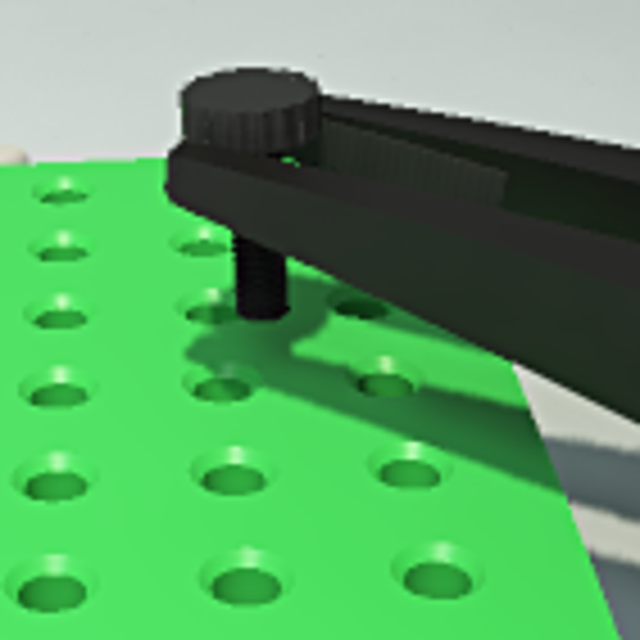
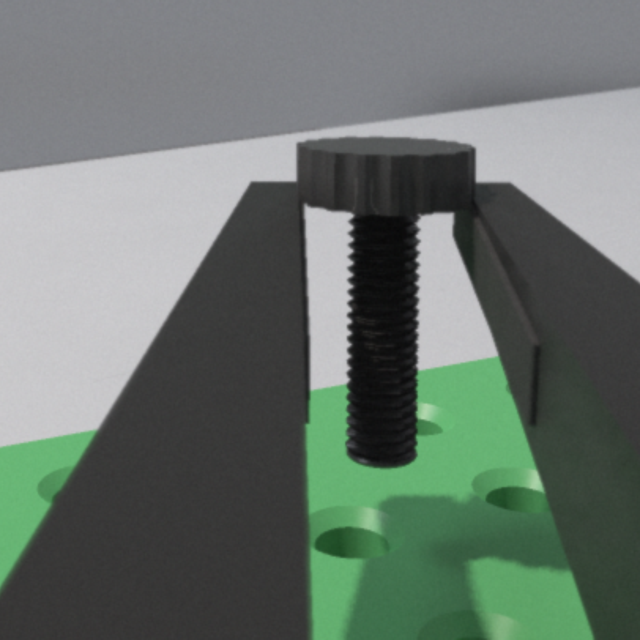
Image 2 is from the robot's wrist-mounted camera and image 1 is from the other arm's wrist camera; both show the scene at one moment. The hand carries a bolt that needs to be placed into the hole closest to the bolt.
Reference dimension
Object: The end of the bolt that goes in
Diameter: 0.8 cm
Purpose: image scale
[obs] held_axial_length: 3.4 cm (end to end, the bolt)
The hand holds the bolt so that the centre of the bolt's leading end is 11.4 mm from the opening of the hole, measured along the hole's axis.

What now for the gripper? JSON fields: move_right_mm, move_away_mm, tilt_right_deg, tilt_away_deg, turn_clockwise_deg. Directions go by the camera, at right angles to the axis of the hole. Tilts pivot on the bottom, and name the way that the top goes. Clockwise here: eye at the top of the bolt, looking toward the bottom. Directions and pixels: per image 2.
{"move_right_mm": -3.1, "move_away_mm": 5.0, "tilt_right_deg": 0, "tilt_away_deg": -3, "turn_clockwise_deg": 0}
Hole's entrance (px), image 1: (222, 381)
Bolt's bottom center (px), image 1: (262, 311)
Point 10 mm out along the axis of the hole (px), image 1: (221, 321)
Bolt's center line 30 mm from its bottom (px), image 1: (251, 115)
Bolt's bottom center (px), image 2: (381, 455)
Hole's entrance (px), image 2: (352, 531)
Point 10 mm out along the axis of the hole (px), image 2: (352, 446)
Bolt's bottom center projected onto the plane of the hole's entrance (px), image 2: (380, 555)
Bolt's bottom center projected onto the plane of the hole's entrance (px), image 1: (262, 380)
